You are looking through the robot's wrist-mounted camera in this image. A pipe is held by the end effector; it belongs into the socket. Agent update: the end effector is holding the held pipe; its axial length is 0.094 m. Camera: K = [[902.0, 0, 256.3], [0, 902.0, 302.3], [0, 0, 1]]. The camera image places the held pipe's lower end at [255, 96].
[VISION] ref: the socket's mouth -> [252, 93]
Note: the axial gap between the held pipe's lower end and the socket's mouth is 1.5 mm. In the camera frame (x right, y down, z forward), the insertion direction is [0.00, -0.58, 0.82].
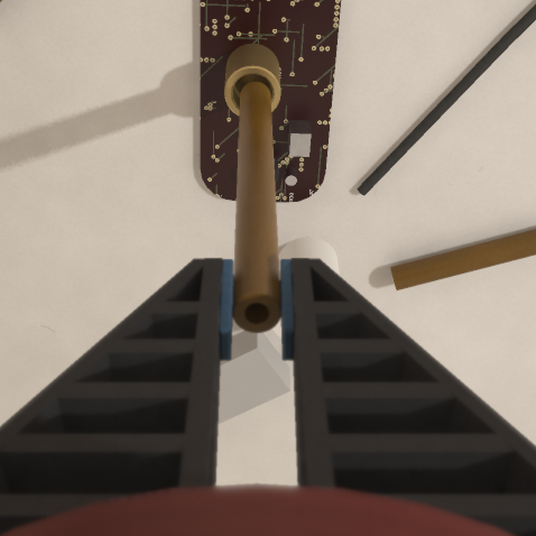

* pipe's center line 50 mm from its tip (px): [256, 186]
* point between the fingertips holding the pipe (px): [256, 273]
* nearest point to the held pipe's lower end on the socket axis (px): [252, 96]
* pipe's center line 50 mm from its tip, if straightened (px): [255, 201]
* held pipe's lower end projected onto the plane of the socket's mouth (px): [255, 94]
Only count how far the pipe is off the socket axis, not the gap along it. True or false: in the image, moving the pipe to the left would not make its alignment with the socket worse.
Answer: True
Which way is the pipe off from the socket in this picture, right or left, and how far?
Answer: Right, 0.7 mm
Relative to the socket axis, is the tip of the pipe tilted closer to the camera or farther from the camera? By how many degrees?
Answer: farther, 3.6 degrees
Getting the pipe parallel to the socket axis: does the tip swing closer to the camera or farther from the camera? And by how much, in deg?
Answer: closer, 3.6 degrees
